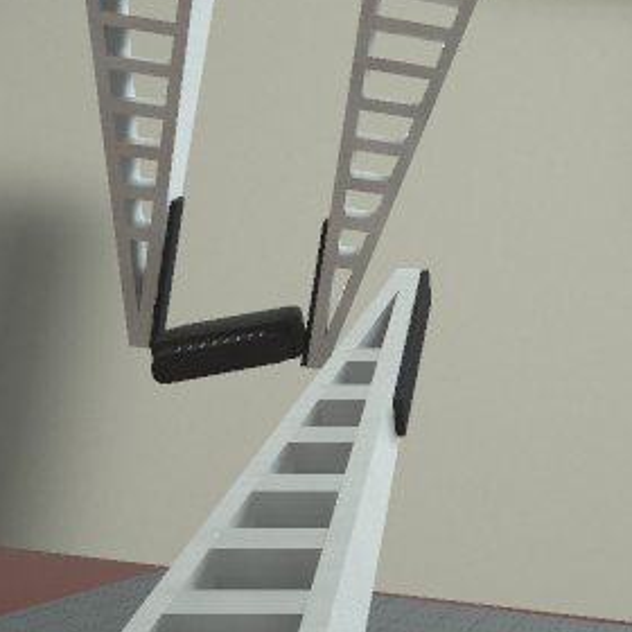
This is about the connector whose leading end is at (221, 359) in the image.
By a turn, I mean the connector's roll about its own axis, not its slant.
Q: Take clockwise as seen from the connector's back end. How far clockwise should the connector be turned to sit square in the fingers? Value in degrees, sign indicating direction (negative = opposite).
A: -18

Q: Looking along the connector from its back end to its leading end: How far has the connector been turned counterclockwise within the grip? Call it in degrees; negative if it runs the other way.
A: -18

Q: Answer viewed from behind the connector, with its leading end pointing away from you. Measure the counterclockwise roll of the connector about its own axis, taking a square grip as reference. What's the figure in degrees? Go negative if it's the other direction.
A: -18

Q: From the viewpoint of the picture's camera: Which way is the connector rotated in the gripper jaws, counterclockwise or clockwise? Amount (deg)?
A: 18° counterclockwise
